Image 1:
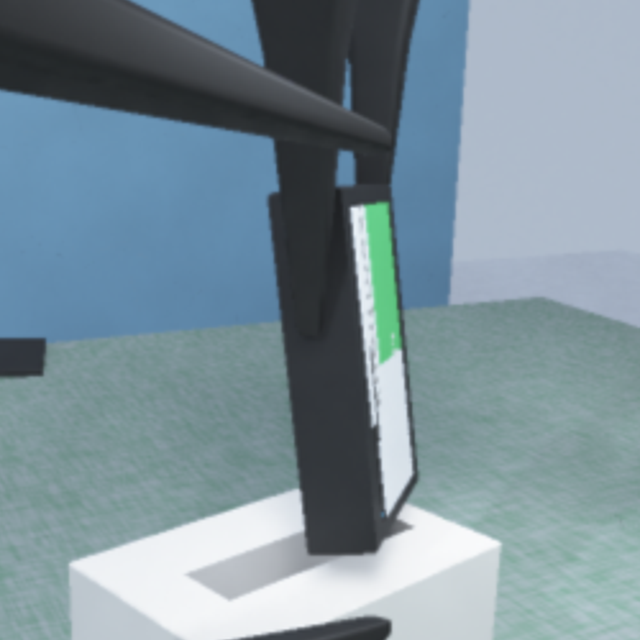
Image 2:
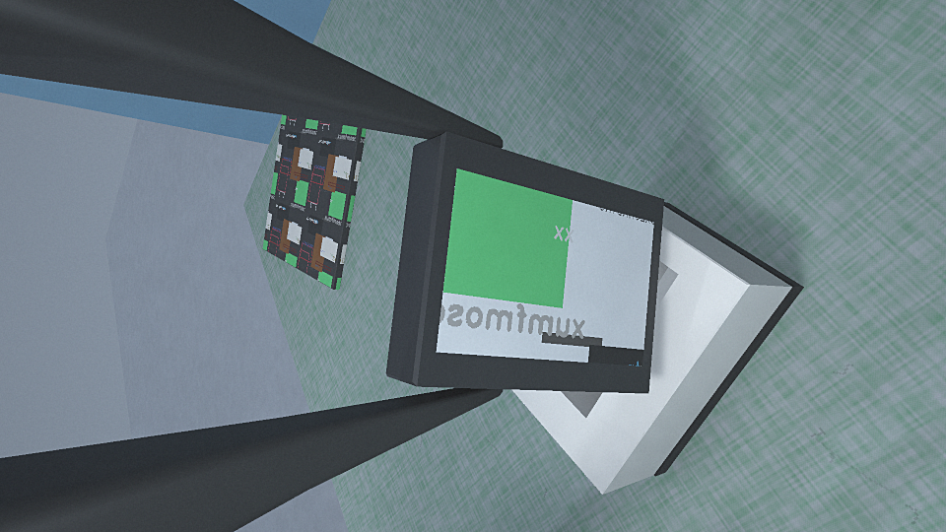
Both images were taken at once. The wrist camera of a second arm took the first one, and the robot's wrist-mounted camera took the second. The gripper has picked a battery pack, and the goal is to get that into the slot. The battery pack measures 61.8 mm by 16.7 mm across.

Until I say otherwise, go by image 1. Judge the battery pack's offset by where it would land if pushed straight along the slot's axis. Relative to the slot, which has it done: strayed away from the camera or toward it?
away
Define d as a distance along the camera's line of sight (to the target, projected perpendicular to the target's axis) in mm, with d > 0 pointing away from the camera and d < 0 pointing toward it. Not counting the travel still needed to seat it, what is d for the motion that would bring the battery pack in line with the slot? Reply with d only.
-11.5
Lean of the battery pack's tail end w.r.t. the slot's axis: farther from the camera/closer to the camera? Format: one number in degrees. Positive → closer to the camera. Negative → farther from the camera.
-7
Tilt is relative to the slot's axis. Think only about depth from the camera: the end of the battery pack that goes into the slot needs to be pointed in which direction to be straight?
Away from the camera
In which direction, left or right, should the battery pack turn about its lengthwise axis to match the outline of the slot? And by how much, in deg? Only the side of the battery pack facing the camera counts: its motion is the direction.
33 deg left
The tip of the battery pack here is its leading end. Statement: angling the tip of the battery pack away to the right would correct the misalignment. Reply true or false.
false
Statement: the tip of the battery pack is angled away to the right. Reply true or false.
true
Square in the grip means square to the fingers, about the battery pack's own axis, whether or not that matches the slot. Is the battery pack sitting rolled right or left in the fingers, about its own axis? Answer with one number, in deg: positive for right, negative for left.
+1
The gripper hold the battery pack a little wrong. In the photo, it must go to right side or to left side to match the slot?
Left side
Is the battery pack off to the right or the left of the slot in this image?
The right
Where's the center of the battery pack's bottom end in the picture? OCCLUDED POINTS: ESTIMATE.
x=368, y=516
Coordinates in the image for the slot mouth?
x=306, y=549
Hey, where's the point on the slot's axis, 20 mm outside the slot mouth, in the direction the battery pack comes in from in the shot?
x=308, y=474
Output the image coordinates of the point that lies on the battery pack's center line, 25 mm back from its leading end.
x=359, y=421
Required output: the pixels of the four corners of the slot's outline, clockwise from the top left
x=182, y=574, x=369, y=506, x=417, y=527, x=229, y=601
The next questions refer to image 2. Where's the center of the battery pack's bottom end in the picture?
x=638, y=294
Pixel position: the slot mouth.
x=611, y=334
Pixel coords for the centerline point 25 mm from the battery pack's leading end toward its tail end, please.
x=582, y=285
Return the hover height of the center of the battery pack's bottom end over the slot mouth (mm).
4.4
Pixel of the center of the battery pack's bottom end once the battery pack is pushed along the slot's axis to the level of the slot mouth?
x=645, y=294
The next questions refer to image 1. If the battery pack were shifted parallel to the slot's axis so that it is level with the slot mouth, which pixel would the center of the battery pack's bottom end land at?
x=368, y=532
